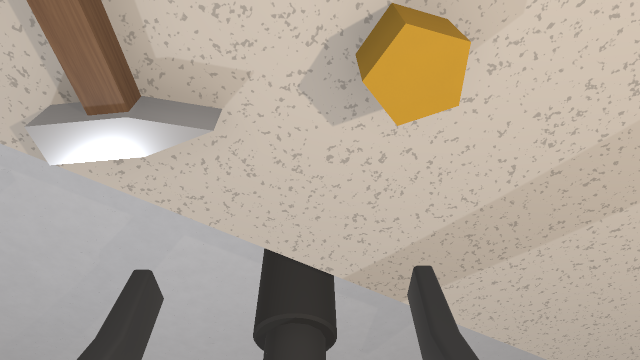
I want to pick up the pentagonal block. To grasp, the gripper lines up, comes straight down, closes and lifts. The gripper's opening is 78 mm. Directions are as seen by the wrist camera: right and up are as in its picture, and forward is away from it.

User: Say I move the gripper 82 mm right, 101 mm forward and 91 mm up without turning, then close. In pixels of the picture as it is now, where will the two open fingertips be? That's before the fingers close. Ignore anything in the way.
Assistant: [374, 78] and [509, 77]

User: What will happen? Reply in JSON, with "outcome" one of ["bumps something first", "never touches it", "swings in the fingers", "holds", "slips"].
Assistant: {"outcome": "bumps something first"}

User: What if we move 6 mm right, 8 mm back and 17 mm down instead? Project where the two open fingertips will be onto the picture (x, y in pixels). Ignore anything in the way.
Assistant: [169, 352] and [438, 347]

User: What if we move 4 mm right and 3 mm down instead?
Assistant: [171, 295] and [422, 292]

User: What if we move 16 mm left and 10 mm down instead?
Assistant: [108, 319] and [360, 315]
